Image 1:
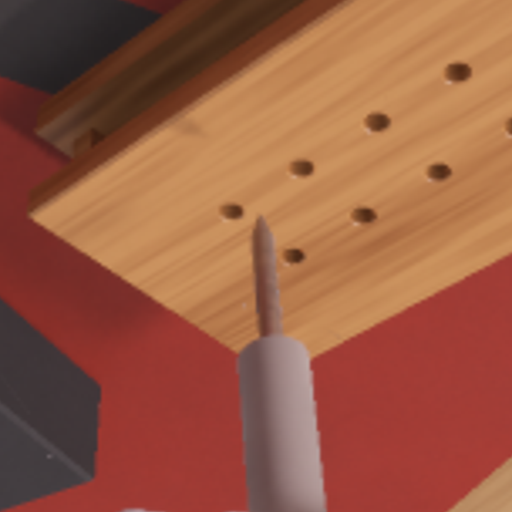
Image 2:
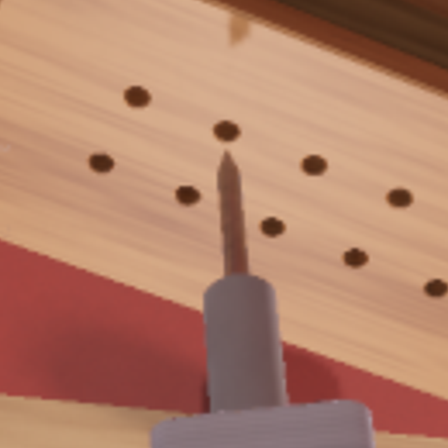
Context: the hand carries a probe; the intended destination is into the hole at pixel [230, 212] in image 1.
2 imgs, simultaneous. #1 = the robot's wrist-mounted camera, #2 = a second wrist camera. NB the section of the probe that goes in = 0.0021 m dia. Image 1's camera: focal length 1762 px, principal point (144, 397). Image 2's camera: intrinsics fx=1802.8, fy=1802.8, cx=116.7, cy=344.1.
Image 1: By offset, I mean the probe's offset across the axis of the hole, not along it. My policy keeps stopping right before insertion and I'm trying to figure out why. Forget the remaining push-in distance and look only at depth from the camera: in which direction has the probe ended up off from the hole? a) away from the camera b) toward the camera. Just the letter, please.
b

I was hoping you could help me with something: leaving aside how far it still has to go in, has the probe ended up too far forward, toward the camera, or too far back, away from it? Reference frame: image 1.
forward

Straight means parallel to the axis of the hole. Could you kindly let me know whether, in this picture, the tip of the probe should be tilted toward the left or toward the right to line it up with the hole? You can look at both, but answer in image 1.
The tip should be tilted toward the right.

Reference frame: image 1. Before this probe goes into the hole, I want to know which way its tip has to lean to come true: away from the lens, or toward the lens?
Toward the lens

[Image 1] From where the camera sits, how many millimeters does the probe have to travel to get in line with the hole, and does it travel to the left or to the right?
3 mm, to the left

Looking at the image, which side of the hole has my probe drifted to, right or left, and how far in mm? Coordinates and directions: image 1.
Right, 3 mm
